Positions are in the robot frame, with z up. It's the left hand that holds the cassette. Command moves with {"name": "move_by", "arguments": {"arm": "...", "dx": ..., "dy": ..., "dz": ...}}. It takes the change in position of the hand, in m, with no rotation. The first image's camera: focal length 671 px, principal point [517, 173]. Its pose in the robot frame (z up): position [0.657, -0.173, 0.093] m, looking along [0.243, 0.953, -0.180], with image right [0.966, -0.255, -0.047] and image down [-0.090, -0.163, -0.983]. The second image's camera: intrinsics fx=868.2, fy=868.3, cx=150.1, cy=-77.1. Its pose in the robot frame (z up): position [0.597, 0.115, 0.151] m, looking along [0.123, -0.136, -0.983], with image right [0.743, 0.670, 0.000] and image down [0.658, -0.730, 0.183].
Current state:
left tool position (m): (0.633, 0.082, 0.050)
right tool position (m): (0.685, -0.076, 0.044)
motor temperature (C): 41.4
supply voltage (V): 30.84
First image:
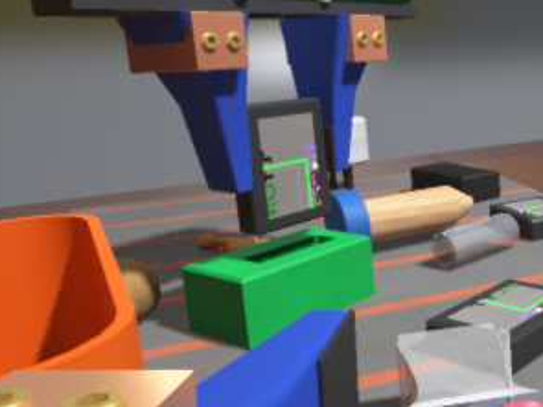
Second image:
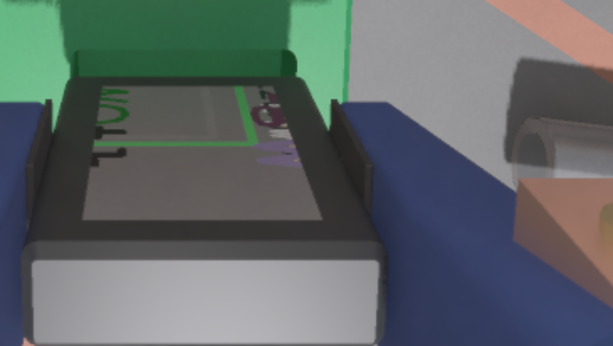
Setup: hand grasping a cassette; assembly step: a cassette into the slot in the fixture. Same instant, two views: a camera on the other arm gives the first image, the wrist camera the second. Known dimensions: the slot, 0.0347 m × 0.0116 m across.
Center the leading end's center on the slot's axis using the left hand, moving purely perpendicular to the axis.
{"name": "move_by", "arguments": {"arm": "left", "dx": 0.000, "dy": 0.000, "dz": 0.000}}
